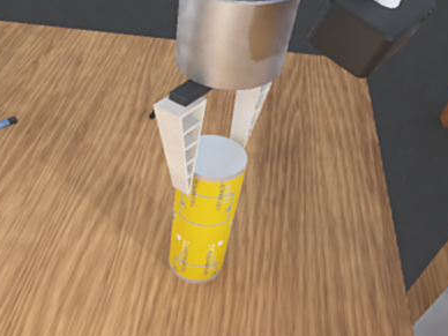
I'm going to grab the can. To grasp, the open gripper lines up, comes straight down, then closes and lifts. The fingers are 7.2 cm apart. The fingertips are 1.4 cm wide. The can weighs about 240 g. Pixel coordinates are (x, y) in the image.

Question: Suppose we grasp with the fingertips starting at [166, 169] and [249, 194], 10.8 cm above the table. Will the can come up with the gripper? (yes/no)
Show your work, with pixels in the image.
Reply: Way in: clear.
The fingers overlap it by 2.6 cm from their tips.
Width at the pads: 5.2 cm
Once gripped, the pads press on it head-on.
Weight: about 240 g
Center of mass: [203, 215], 0.2 cm horizontally from the middle of where it's gripped
The pads can hold that.
Answer: yes
